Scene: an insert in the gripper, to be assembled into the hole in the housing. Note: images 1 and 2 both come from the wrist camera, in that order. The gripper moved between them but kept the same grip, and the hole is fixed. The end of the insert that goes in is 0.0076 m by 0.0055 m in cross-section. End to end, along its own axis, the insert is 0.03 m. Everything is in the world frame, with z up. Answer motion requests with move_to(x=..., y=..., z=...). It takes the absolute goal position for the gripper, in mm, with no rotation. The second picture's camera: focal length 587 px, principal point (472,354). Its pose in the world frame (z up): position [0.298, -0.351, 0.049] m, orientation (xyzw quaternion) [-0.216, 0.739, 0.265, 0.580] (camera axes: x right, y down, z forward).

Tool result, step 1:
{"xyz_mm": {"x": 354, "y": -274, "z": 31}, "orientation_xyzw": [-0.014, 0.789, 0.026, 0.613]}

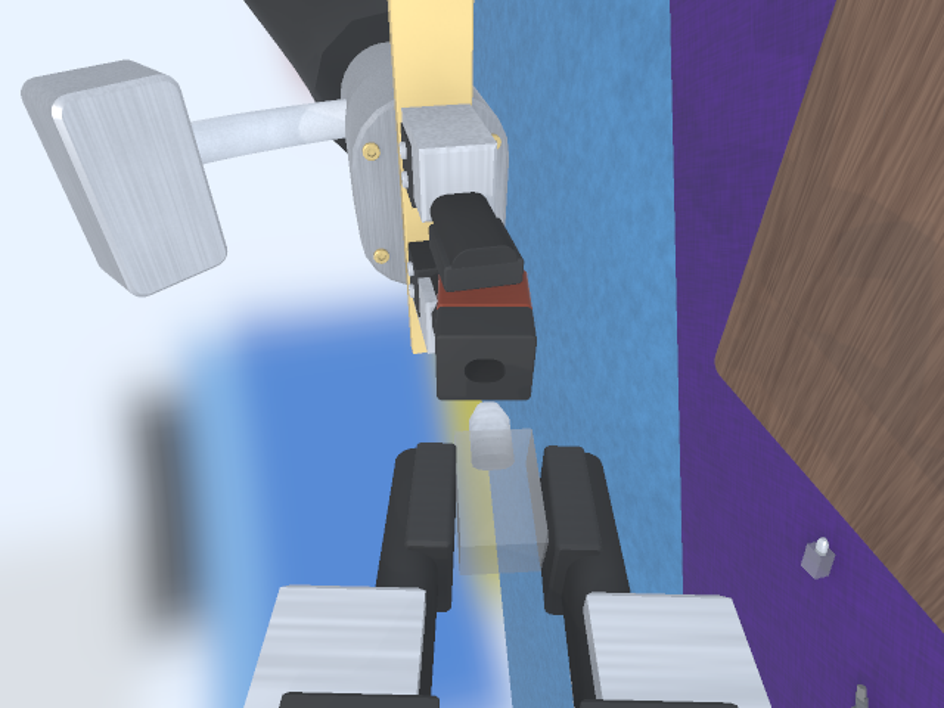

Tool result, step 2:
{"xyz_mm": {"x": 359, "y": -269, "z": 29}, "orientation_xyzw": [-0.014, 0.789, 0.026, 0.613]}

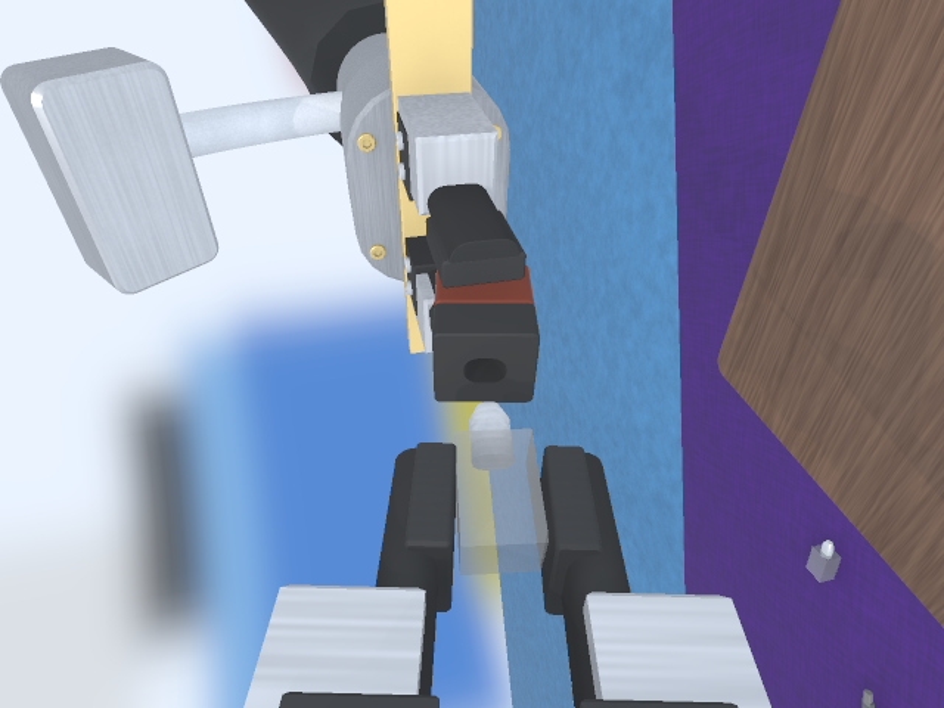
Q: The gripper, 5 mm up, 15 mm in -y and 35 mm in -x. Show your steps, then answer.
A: Now at {"x": 359, "y": -269, "z": 29}
Move by {"x": -35, "y": -15, "z": 5}
x: 359 - 35 = 324
y: -269 - 15 = -284
z: 29 + 5 = 34
=> move_to(x=324, y=-284, z=34)

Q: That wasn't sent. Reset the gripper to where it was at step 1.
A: move_to(x=354, y=-274, z=31)
